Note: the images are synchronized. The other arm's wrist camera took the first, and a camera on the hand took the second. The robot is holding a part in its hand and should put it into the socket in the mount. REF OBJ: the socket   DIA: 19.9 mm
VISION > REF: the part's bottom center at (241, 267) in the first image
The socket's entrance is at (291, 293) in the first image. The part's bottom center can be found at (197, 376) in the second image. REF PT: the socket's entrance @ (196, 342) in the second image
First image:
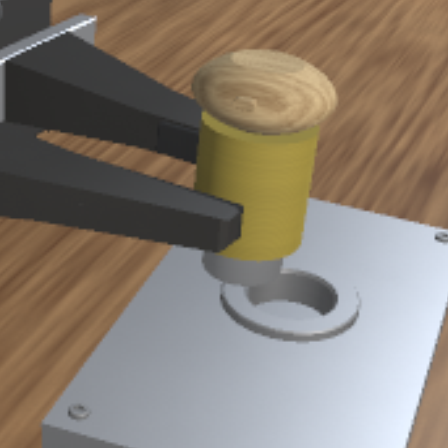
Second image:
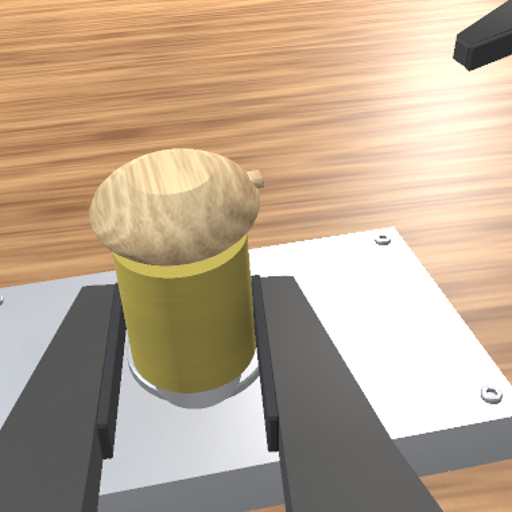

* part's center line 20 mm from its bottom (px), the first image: (251, 188)
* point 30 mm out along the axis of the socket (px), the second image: (188, 232)
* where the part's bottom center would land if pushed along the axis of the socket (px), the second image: (198, 385)
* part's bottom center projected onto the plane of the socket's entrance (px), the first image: (240, 276)
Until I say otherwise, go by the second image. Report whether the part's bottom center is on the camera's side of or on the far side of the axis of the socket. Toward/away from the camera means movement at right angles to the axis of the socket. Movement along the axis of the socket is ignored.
camera's side
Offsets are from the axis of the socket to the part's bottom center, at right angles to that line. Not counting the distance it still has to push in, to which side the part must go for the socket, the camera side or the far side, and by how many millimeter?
To the far side, 12.7 mm.
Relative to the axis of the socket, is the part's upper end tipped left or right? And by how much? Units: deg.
left, 2°
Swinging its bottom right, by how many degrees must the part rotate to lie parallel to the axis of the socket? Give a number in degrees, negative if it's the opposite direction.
-2
